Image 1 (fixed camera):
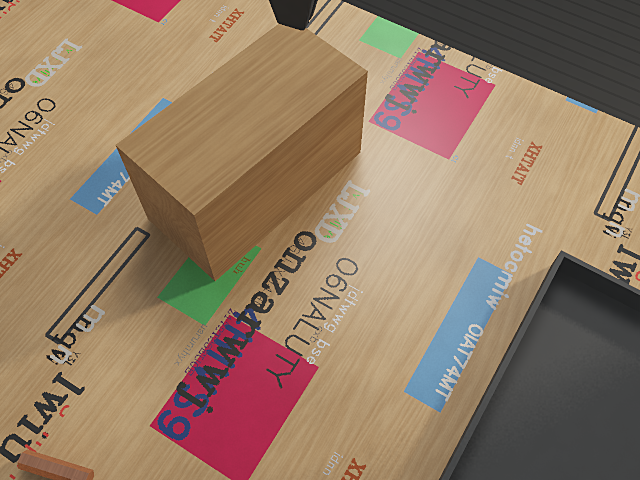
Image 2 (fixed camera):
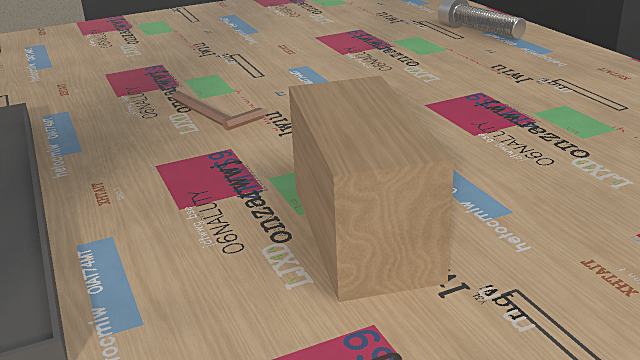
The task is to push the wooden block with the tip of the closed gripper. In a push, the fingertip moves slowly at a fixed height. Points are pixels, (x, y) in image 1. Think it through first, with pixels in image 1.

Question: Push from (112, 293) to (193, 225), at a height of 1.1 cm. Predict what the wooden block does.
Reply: Center of mass: (251, 149)
The line of the push goes through the center of mass.
That leaves almost no lever to turn it.
Answer: It slides along with almost no turn.
